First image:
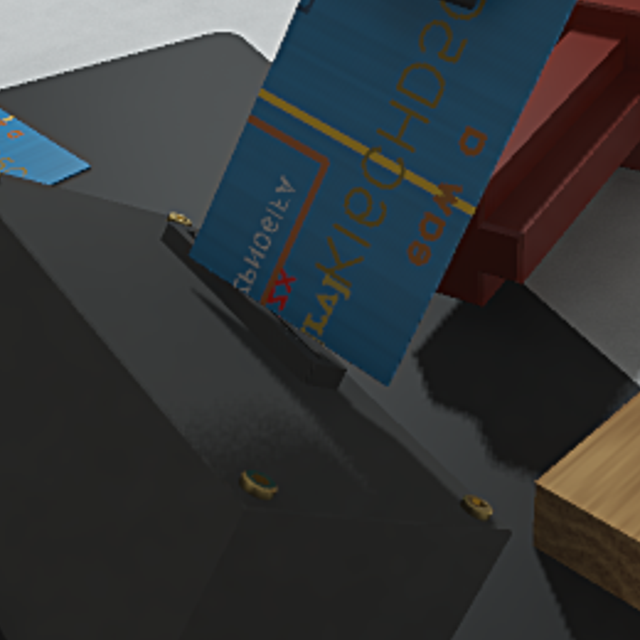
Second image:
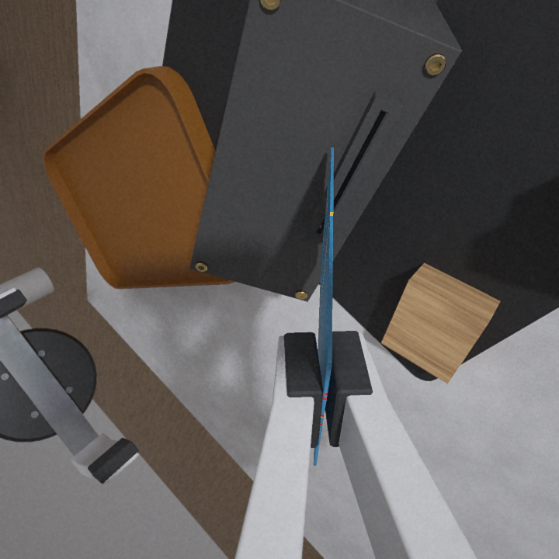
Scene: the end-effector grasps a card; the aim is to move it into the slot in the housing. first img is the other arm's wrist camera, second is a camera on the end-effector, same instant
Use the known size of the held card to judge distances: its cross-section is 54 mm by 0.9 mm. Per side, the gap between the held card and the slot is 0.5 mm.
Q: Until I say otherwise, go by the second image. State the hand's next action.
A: Tilt the card's back end 2° further from the camera, pivoting on its tip. Roll it 19° clockwise, as seen from its back end. Shift the card 7.5 mm to the right and 12.7 mm nearer to the camera. Then push it straight in.
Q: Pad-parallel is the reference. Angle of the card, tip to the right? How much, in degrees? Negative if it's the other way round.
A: 7
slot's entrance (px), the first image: (252, 290)
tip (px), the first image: (284, 318)
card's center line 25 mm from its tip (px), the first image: (335, 207)
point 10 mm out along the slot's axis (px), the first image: (272, 248)
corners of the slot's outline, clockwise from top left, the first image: (189, 232), (195, 233), (324, 356), (317, 355)
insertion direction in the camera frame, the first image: [-0.43, 0.86, 0.26]
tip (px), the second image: (326, 211)
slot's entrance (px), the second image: (346, 181)
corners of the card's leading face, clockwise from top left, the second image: (330, 150), (333, 150), (323, 259), (321, 259)
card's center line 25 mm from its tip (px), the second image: (325, 255)
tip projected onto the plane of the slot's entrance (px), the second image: (326, 209)
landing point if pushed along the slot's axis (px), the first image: (281, 323)
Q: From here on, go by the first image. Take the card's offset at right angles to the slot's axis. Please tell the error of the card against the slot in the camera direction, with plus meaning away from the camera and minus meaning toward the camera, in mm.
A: -12.2 mm
